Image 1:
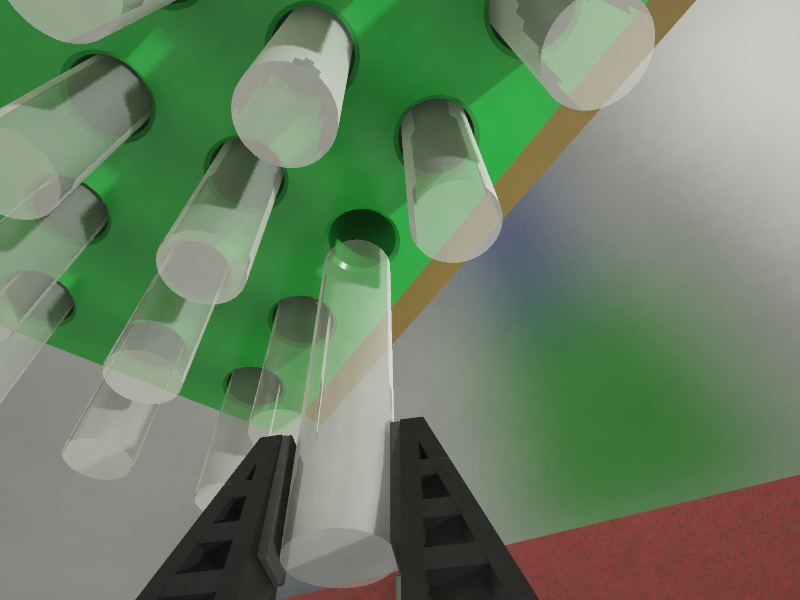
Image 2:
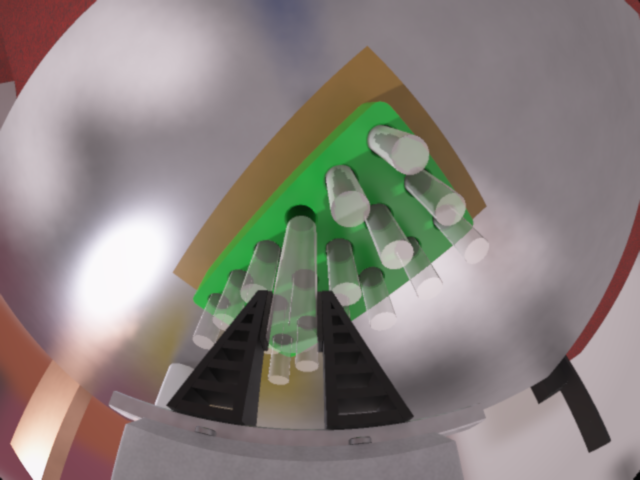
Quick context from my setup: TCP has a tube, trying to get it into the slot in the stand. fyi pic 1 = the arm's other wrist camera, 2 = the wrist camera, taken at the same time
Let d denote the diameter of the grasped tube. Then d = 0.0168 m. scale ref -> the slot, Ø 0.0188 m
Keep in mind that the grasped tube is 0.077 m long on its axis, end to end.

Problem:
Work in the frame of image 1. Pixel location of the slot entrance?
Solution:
(362, 241)

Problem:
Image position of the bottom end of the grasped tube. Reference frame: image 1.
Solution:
(357, 266)

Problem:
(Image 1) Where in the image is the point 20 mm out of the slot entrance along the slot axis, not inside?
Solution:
(359, 283)

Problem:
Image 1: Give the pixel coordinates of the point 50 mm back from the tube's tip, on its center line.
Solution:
(348, 415)

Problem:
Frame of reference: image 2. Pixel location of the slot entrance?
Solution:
(301, 219)

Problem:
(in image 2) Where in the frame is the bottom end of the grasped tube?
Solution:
(301, 228)

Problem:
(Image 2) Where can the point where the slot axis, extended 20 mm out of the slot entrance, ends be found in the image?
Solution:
(299, 234)

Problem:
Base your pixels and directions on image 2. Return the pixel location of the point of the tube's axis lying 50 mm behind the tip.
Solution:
(296, 285)

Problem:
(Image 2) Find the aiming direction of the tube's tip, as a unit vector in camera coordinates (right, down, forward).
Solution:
[-0.01, -0.49, 0.87]

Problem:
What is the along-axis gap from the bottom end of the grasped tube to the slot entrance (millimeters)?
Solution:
12 mm

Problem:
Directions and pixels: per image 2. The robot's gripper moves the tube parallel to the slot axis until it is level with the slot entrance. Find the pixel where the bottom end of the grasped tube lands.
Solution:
(302, 219)

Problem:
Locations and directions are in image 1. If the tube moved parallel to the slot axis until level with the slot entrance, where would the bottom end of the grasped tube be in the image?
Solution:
(358, 241)
